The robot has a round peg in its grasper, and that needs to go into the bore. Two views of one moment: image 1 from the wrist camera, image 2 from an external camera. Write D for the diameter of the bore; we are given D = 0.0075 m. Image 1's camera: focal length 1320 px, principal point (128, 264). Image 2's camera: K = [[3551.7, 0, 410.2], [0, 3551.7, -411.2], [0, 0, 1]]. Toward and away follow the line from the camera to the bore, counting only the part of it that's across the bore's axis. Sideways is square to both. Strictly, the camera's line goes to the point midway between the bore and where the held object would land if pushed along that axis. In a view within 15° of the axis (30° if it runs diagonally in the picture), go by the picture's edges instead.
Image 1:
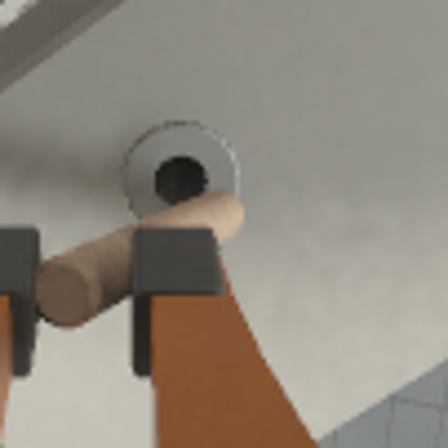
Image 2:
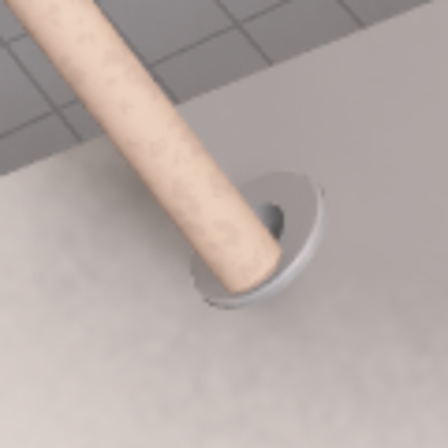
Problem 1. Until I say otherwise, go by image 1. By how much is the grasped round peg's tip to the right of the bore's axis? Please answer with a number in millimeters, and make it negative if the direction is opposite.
4.8
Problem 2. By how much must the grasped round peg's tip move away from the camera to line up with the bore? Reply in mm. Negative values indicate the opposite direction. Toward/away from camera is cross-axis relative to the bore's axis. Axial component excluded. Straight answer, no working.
-5.3
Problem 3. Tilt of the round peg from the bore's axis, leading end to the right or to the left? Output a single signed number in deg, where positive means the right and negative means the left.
15
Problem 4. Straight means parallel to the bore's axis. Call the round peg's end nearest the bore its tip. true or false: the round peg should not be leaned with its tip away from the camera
true
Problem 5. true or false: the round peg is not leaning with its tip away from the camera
false
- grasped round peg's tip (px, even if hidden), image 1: (220, 214)
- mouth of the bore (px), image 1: (180, 181)
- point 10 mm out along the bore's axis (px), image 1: (183, 205)
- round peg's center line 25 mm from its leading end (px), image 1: (174, 237)
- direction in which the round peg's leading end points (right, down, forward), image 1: [0.29, -0.15, 0.95]
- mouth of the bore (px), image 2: (254, 234)
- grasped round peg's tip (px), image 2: (258, 275)
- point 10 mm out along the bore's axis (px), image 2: (198, 178)
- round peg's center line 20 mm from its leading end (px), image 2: (141, 122)
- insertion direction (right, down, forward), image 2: [0.54, 0.66, 0.52]
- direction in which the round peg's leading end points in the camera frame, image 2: [0.58, 0.80, 0.18]
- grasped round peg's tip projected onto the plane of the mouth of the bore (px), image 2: (264, 281)
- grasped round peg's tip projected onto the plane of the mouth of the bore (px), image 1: (219, 211)
